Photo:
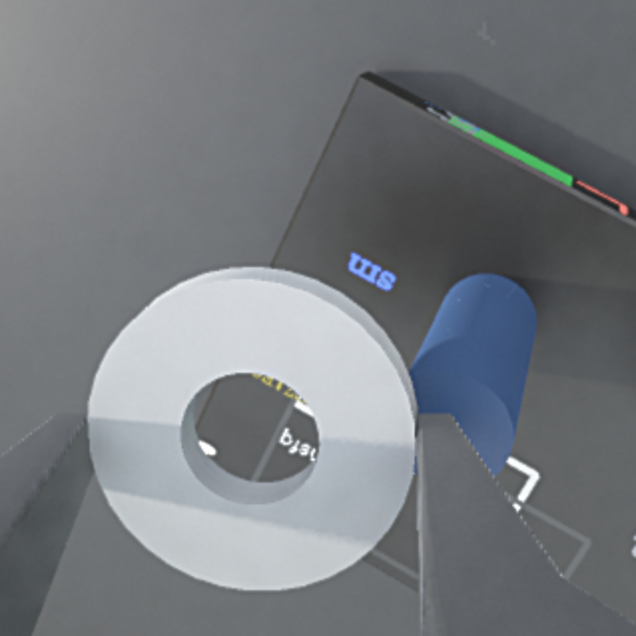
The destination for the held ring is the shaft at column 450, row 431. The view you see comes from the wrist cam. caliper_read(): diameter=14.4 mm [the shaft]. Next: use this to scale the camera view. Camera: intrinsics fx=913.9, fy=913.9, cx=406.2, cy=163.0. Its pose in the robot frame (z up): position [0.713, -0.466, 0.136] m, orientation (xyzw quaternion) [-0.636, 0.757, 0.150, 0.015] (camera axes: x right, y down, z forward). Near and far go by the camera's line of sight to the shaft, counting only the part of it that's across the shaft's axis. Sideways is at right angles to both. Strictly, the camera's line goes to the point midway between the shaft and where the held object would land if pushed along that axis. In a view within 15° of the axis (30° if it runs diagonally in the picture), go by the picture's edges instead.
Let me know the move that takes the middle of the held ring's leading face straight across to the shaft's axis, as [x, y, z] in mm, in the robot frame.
[-5.8, -20.2, 0.0]

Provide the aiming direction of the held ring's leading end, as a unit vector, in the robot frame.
[-0.02, 0.14, -0.99]

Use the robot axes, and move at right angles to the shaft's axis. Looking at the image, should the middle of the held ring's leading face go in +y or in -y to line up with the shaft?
-y

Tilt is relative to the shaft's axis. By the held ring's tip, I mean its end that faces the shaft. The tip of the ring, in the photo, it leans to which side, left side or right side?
left

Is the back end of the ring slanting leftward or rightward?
It slants rightward.

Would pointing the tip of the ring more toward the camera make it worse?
No

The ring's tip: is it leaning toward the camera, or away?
away

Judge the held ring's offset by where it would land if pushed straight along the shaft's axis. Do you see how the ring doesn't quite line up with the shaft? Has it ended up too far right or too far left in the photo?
It's ended up too far left.

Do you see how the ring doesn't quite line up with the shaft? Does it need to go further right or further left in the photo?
It needs to go further right.
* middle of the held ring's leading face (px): (259, 420)
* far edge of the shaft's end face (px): (422, 478)
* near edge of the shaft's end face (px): (479, 381)
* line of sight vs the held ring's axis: 29 deg
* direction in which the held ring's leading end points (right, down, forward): [0.08, -0.17, 0.98]
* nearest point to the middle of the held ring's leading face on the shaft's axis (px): (442, 454)
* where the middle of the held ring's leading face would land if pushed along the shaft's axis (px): (275, 399)
